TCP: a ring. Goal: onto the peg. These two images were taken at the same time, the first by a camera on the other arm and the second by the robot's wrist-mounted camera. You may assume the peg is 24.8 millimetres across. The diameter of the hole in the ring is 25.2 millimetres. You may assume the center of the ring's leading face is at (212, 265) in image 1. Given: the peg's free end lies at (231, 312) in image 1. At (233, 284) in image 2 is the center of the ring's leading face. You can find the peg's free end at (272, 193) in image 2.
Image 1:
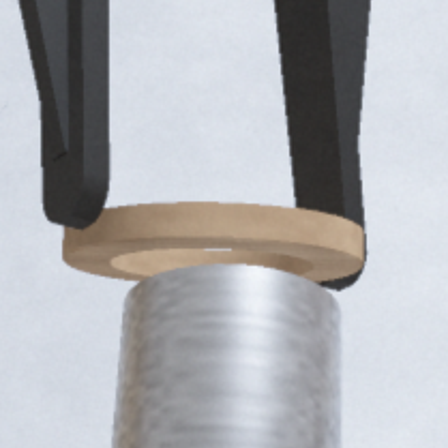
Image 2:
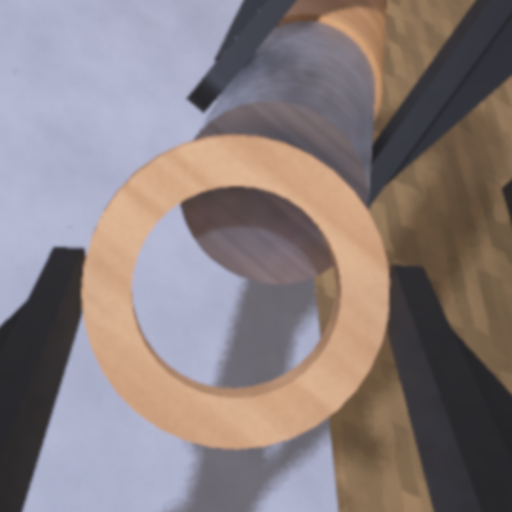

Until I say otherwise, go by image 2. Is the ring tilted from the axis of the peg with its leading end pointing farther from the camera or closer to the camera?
Farther
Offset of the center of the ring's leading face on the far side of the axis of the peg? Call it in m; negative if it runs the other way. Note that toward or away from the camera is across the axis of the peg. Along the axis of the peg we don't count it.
0.009
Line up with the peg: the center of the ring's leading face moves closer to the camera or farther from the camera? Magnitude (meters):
0.009 m closer
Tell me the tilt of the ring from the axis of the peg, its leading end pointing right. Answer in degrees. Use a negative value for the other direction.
-7.9
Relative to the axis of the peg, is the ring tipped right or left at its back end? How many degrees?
7.9 degrees right
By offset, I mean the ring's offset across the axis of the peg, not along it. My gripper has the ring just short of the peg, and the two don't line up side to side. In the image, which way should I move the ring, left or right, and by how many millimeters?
Right, 1 mm
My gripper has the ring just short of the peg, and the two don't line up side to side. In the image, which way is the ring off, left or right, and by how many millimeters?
Left, 1 mm
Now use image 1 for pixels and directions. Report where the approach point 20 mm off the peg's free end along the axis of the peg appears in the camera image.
(238, 161)
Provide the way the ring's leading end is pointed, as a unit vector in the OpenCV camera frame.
[-0.02, 0.98, -0.20]
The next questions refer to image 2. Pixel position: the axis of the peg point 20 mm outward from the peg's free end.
(253, 250)
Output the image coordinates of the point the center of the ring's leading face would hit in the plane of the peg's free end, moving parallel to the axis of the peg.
(244, 254)
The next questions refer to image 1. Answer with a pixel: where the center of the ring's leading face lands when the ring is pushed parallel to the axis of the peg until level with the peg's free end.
(208, 341)
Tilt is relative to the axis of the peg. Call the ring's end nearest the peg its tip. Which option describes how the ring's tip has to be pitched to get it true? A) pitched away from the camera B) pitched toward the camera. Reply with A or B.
B
